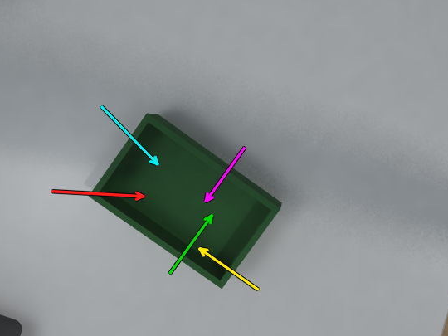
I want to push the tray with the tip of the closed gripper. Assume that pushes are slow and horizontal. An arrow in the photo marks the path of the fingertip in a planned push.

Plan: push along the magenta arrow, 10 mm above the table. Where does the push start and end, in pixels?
From (244, 148) to (206, 201)

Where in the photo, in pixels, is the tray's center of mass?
(190, 198)

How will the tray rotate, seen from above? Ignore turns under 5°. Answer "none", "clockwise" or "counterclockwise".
clockwise
